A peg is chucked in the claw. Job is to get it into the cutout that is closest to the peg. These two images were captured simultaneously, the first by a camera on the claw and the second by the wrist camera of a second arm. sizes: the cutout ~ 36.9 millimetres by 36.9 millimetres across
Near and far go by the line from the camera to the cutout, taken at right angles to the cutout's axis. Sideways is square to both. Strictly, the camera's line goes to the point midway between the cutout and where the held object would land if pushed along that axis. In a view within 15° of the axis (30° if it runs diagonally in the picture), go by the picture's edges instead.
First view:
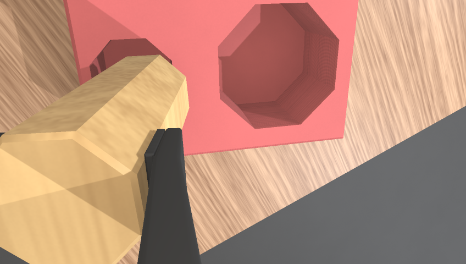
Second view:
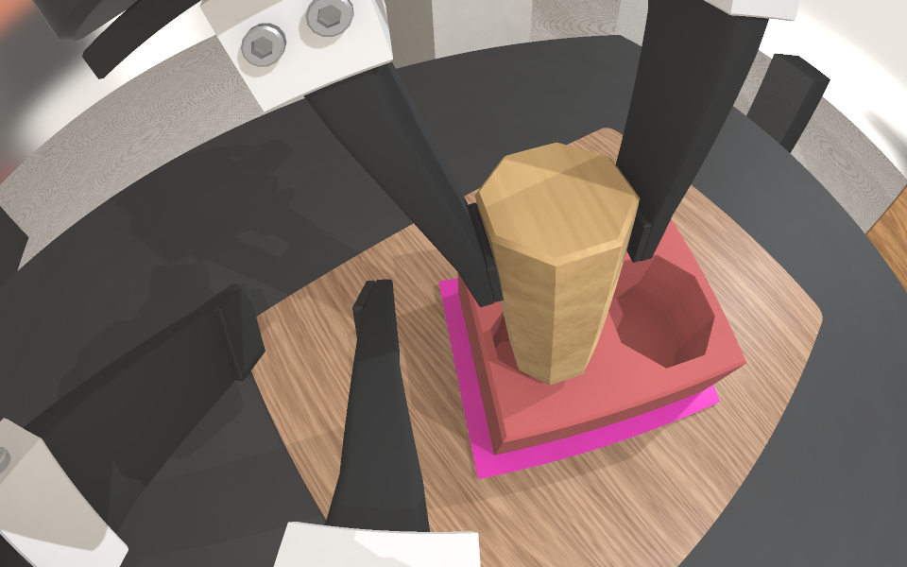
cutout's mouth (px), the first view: (133, 79)
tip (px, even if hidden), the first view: (149, 93)
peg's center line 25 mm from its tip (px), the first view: (136, 110)
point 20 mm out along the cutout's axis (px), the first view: (130, 90)
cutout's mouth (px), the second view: (533, 336)
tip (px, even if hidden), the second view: (553, 343)
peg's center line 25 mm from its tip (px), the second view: (554, 319)
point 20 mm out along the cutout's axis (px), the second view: (541, 315)
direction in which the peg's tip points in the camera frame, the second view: [0.22, 0.50, 0.84]
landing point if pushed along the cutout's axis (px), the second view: (551, 346)
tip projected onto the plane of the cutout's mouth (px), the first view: (149, 91)
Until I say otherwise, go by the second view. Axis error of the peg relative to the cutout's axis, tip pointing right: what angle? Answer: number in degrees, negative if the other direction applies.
9
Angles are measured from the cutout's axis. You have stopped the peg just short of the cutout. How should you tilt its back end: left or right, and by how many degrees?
Right, 9°
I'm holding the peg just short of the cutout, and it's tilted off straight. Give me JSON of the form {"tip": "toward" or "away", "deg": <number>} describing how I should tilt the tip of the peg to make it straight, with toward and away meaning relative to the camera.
{"tip": "toward", "deg": 7}
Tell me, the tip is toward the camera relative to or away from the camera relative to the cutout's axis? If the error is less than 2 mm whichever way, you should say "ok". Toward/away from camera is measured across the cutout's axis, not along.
ok
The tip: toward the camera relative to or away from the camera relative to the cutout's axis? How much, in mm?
toward, 1 mm
